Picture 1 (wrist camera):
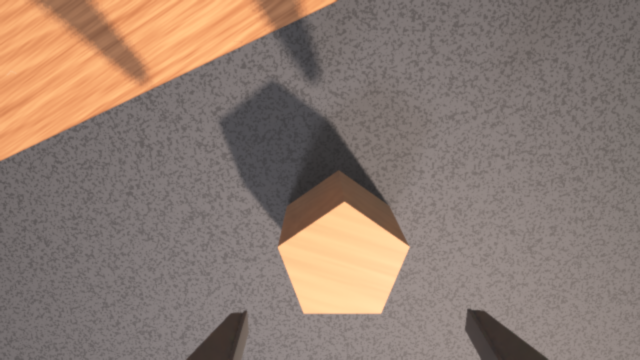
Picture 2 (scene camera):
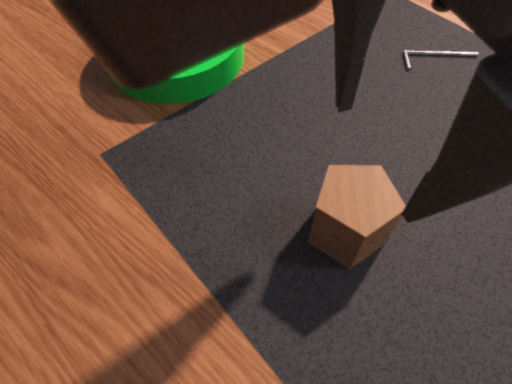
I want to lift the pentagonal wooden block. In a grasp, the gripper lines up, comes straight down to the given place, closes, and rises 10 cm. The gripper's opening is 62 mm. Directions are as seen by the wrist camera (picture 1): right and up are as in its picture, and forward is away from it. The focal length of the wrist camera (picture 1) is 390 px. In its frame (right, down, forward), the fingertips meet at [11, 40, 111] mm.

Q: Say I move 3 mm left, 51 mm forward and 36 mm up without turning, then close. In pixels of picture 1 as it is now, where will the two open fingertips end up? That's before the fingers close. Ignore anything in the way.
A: [263, 190] and [412, 189]

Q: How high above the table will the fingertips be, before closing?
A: 8 mm

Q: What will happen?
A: A finger catches its edge, and pushes it aside.

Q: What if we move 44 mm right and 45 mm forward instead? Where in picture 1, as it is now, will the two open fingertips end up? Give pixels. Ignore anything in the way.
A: [378, 280] and [533, 279]

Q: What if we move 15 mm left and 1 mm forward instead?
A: [196, 319] and [411, 317]

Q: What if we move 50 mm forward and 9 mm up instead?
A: [270, 254] and [420, 253]

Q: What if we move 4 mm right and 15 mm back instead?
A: [252, 342] and [503, 339]

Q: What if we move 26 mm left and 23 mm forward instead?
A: [185, 296] and [365, 294]

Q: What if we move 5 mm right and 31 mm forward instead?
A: [278, 290] and [448, 288]
